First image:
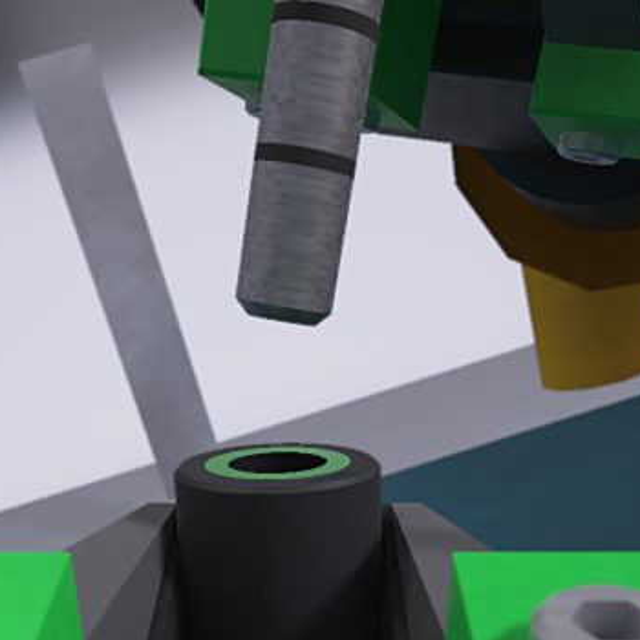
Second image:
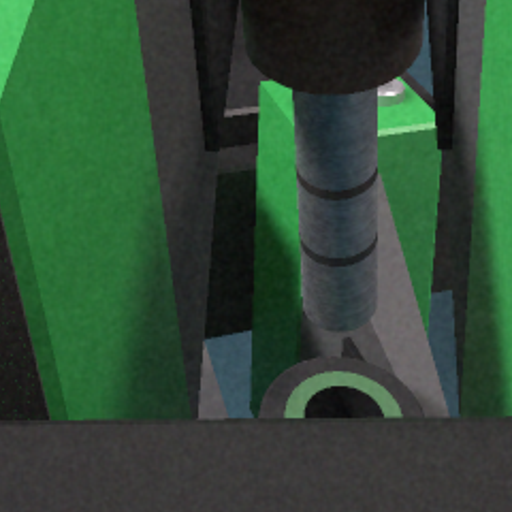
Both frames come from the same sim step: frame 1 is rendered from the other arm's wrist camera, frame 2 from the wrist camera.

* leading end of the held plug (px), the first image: (281, 320)
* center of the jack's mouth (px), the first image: (277, 462)
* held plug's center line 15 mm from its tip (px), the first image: (319, 64)
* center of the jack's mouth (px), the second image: (344, 418)
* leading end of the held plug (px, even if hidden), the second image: (340, 308)
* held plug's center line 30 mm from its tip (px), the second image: (333, 34)
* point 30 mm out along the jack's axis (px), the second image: (399, 139)
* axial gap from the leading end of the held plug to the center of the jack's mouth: 10 mm
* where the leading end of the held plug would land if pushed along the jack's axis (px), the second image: (324, 392)
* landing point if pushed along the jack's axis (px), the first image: (286, 472)

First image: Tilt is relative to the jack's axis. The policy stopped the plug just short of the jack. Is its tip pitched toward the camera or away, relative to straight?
Its tip is pitched toward the camera.

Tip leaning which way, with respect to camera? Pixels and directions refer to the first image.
Toward the camera.

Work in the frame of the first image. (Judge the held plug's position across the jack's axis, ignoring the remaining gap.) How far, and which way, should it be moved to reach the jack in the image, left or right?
1 mm left

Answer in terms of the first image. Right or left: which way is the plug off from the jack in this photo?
It's off to the right.

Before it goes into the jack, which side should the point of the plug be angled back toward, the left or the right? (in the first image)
It should be angled back toward the right.

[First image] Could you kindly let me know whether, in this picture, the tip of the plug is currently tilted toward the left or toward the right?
The tip is tilted toward the left.

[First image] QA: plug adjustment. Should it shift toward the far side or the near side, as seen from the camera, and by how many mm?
Far side, 3 mm

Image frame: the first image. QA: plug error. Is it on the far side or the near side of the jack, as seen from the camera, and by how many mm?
Near side, 3 mm
